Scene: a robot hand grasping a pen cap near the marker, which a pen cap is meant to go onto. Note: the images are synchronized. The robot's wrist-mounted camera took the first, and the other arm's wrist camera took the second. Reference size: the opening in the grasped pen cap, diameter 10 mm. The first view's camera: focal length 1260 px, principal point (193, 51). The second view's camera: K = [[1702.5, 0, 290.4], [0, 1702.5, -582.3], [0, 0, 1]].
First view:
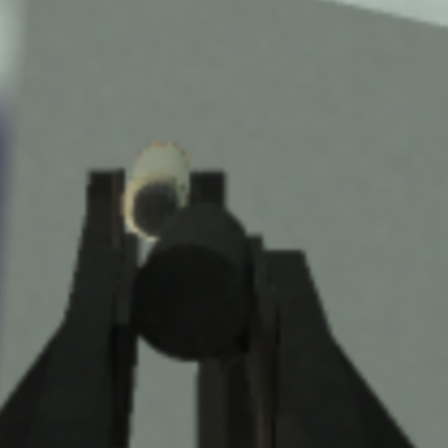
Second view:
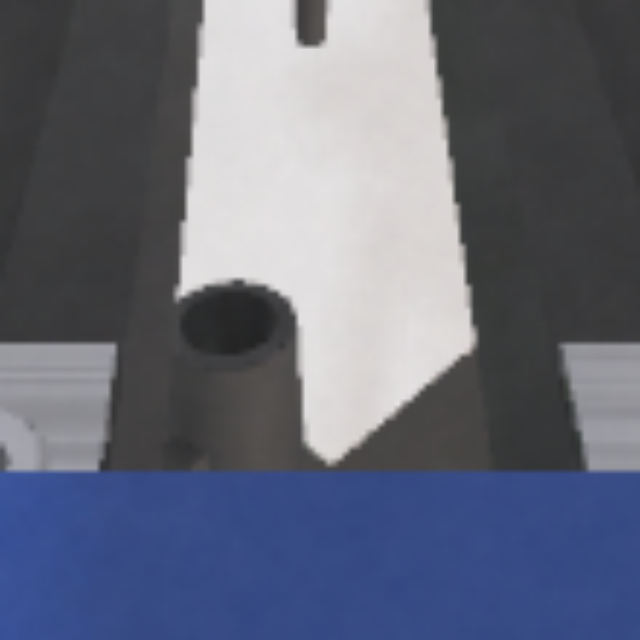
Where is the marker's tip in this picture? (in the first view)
(153, 221)
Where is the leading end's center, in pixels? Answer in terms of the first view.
(202, 248)
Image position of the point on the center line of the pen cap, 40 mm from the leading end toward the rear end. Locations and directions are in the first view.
(189, 298)
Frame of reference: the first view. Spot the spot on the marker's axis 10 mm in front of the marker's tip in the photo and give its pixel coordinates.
(152, 229)
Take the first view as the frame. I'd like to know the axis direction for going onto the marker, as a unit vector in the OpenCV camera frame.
[-0.01, 0.00, 1.00]
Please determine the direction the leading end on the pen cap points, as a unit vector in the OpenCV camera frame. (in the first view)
[0.05, 0.00, 1.00]
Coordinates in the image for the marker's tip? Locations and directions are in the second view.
(310, 41)
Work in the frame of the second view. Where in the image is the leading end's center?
(229, 322)
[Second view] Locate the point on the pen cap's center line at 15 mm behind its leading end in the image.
(237, 456)
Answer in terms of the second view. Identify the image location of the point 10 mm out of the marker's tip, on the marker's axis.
(310, 135)
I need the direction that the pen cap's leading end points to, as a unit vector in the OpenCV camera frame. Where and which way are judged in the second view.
[-0.06, -0.99, -0.13]
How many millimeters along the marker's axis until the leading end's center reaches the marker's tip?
30 mm
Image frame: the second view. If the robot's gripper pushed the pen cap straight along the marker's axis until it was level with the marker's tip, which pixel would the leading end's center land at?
(227, 39)
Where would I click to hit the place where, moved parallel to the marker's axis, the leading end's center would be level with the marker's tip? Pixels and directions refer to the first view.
(200, 221)
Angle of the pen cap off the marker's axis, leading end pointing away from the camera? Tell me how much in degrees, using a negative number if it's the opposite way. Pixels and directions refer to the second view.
0
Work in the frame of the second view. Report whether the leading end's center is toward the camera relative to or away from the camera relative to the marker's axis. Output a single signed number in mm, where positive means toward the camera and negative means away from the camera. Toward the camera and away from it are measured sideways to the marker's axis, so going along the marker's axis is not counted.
0
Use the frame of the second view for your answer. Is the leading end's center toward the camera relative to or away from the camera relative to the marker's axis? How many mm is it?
0 mm
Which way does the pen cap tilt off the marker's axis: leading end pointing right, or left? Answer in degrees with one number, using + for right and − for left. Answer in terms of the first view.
+3
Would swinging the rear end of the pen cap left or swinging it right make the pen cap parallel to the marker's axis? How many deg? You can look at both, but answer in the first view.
Right, 3°
